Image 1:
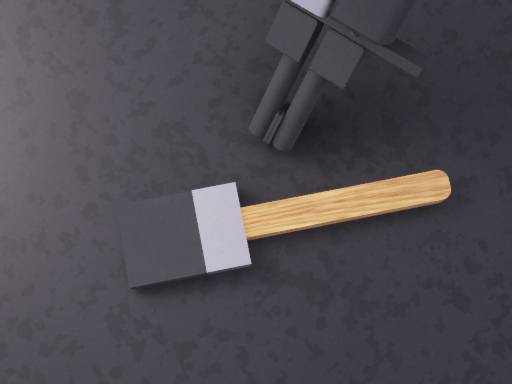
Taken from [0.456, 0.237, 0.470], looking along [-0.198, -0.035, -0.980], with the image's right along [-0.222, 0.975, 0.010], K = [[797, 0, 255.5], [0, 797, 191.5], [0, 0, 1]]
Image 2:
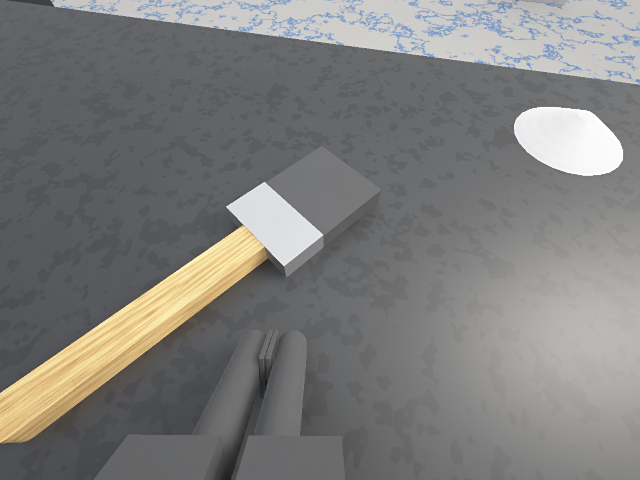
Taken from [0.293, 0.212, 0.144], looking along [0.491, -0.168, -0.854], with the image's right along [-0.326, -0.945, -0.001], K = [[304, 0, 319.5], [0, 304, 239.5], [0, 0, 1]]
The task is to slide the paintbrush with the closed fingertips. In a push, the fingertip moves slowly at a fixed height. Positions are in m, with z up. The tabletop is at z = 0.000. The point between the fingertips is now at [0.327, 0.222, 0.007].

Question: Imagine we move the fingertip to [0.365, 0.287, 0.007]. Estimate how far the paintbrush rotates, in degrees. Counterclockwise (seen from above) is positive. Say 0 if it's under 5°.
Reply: -16

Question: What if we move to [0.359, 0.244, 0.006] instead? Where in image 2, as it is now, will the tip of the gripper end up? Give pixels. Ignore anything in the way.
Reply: [213, 298]
